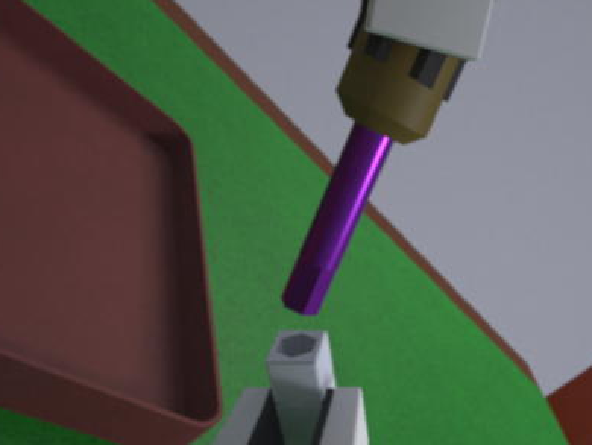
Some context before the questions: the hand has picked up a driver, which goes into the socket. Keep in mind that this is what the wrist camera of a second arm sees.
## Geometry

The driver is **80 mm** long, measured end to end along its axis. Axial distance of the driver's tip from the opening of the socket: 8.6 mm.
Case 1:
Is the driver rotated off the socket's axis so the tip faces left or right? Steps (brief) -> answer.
Tip at (298, 308)
50 mm back along its center line: (409, 50)
If it were straight, that would be at (241, 10)
The difference has a component of 167.1 px right
At about 6.48 px/mm, that's 167.1 / 6.48 = 25.8 mm
Its tail end leans asin(25.8 / 50) = 31° that way, so its tip points left
Final answer: Left
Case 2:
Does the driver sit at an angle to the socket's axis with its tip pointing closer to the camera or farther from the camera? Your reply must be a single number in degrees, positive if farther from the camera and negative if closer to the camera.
-9
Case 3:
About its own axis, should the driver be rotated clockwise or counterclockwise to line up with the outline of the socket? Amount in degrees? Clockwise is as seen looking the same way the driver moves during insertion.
Clockwise, 22 degrees
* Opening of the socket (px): (296, 345)
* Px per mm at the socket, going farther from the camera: 2.9
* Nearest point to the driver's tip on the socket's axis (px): (289, 308)
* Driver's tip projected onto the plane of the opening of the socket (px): (305, 344)
